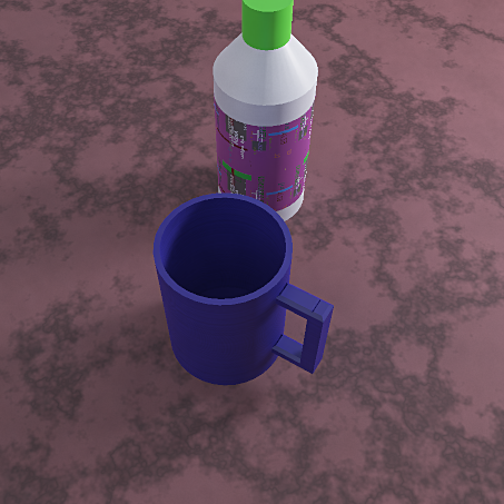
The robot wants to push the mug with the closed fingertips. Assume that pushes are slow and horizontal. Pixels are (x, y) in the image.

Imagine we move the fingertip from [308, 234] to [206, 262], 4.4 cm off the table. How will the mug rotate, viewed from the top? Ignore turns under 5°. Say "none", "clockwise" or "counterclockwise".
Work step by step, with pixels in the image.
In the image, it goes mostly left.
The center of mass is at [234, 304].
The push's line passes above the center of mass.
Pushing left, above the center of mass, turns it counterclockwise.
Answer: counterclockwise
